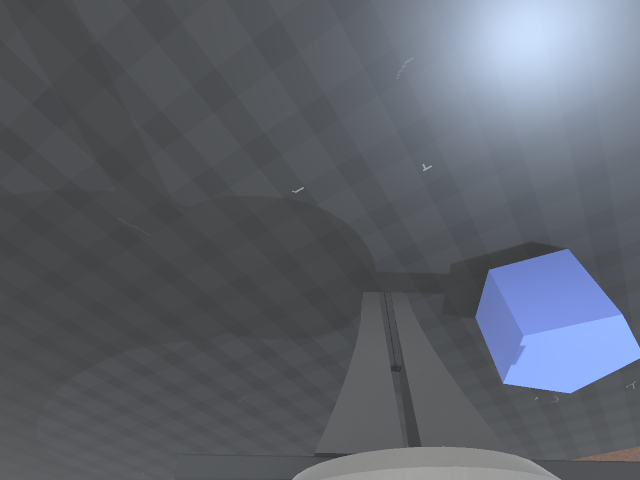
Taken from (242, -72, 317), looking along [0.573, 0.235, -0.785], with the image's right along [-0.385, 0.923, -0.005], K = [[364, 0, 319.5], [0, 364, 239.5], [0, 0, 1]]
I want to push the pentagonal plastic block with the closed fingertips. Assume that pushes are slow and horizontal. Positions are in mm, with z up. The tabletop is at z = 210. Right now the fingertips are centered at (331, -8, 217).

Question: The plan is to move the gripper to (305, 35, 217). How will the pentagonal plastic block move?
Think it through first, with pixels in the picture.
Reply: The push goes from (383, 295) to (513, 282).
In the picture, it goes mostly right.
The center of mass is at (548, 322). Projected to the push's height, it's at (537, 305).
The push's line passes above the center of mass.
Pushing right, above the center of mass, turns it clockwise.
Answer: It slides, and turns clockwise by about 25° (seen from above).
